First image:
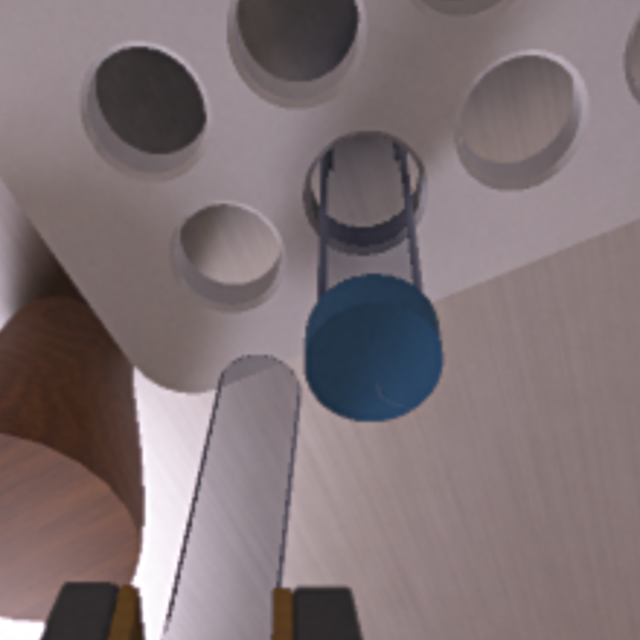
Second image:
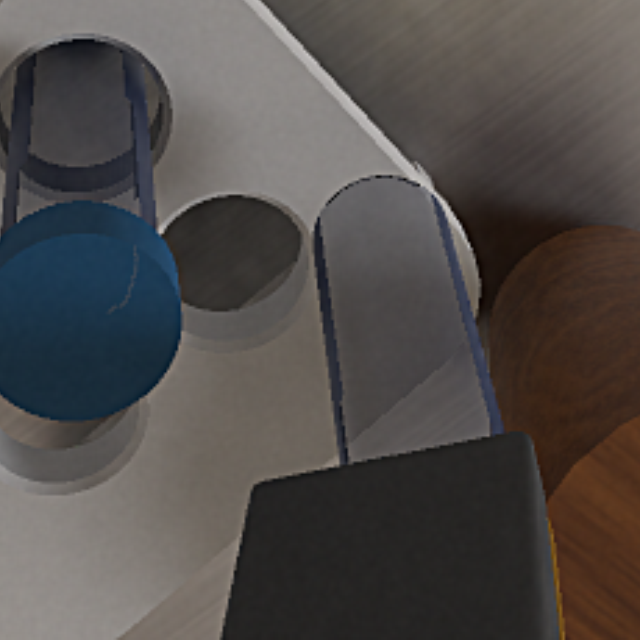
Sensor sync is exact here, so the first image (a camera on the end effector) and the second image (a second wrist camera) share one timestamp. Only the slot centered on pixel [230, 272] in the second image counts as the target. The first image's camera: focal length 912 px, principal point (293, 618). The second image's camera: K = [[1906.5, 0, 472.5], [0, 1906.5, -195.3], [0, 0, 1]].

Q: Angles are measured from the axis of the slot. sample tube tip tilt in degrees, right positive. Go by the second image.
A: 3.6
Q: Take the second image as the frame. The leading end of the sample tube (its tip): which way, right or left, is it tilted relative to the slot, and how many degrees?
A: Right, 3.6°
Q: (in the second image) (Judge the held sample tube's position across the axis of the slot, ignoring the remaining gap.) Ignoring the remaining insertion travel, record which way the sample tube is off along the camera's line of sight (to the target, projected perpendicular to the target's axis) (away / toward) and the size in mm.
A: Toward, 6 mm
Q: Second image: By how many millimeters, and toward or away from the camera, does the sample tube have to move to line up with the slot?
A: 6 mm away from the camera.
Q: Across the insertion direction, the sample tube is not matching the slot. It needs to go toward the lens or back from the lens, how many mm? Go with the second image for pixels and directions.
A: Back from the lens, 6 mm.
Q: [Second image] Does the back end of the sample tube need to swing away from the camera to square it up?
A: No
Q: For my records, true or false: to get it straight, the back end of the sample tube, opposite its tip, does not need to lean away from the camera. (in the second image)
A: True
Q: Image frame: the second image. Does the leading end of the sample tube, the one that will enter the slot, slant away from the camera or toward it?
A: toward
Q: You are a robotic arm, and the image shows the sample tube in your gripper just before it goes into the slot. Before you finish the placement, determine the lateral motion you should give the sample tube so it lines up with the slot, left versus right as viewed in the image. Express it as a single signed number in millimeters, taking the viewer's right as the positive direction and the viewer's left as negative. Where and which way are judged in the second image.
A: -16 mm
